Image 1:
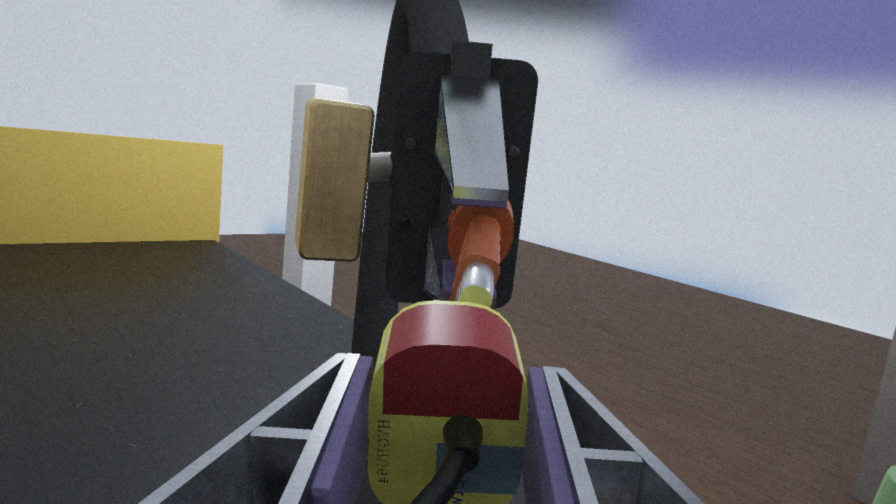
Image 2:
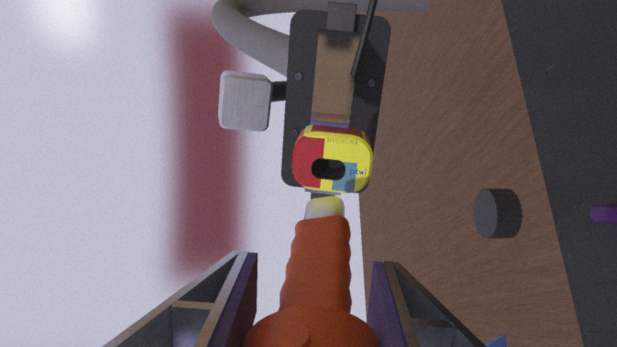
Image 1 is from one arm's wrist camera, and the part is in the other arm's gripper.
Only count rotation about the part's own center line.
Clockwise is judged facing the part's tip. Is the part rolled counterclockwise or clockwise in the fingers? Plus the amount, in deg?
Clockwise, 14°
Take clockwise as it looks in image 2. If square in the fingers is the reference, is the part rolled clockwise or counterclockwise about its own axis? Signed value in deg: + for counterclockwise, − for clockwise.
14
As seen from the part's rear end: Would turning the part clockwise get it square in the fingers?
Yes
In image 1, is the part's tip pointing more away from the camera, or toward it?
Toward
